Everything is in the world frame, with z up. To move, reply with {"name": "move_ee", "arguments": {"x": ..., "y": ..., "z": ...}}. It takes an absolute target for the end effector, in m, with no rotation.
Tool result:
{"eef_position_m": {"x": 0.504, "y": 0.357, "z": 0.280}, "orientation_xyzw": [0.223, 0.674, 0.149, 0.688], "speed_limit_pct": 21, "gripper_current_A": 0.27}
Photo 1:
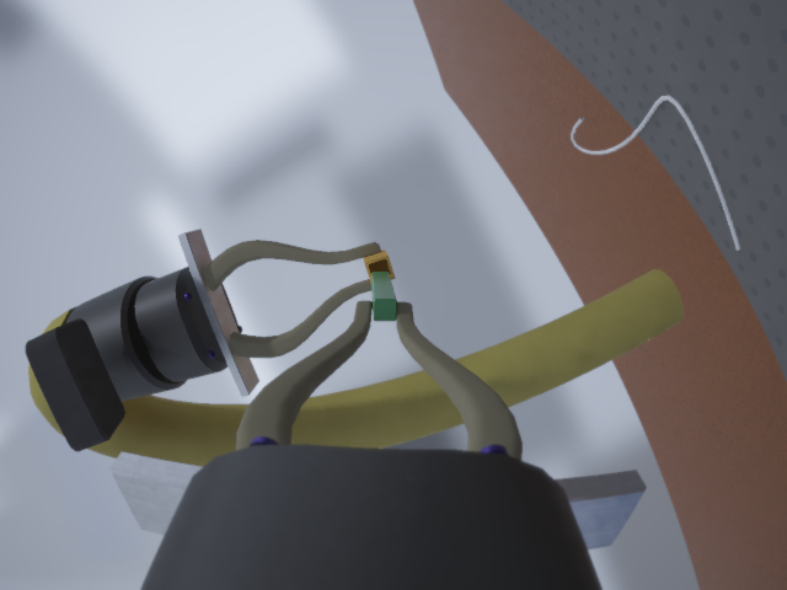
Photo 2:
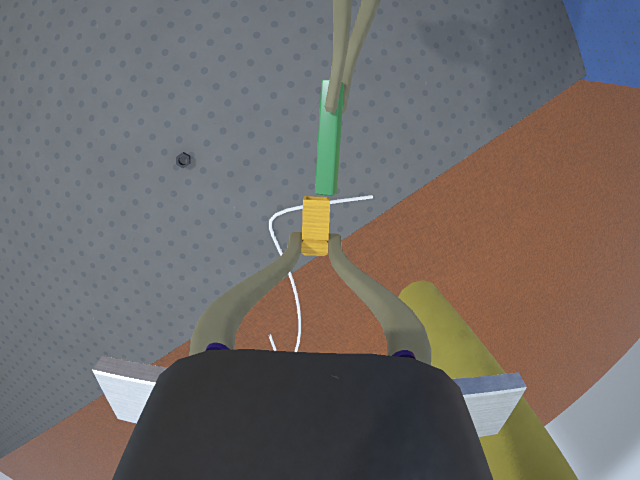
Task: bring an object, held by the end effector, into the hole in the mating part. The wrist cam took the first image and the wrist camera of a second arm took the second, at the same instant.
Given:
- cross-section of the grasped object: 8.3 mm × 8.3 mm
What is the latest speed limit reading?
21%
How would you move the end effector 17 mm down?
{"name": "move_ee", "arguments": {"x": 0.504, "y": 0.357, "z": 0.263}}
